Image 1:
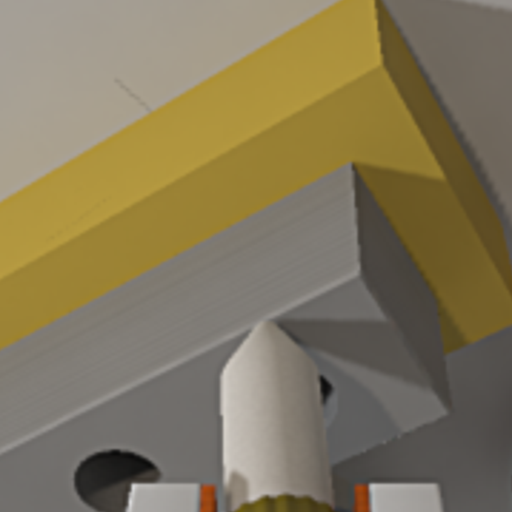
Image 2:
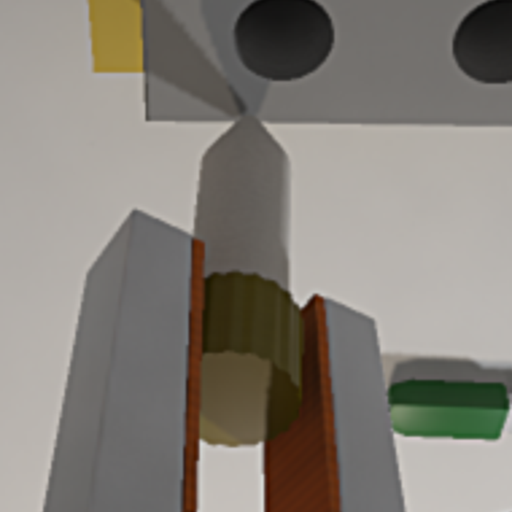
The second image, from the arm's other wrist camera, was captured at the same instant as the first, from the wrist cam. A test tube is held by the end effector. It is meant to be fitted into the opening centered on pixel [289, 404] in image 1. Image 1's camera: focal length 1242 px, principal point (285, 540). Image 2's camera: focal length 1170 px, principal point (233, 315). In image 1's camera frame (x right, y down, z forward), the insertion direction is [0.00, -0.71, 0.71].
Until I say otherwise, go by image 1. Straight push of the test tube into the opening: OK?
Not yet. Tilt the test tube's tail end 3 degrees to the left, pivoting on its leading end. Move the test tube 4 mm to the right and 15 mm further from the camera. Then slide it straight in.
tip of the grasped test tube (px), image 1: (266, 330)
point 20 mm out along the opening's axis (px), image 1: (290, 490)
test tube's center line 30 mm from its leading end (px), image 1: (276, 463)
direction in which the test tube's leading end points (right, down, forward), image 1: [-0.05, -0.70, 0.71]
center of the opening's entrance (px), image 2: (283, 37)
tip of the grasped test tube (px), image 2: (248, 124)
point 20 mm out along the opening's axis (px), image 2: (287, 115)
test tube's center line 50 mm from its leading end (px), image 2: (234, 346)
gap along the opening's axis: 1 mm
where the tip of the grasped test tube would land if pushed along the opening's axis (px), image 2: (248, 119)
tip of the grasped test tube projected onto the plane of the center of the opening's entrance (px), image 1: (266, 325)
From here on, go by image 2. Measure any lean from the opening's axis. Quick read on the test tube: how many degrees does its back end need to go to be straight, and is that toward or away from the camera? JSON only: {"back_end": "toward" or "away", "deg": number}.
{"back_end": "away", "deg": 2}
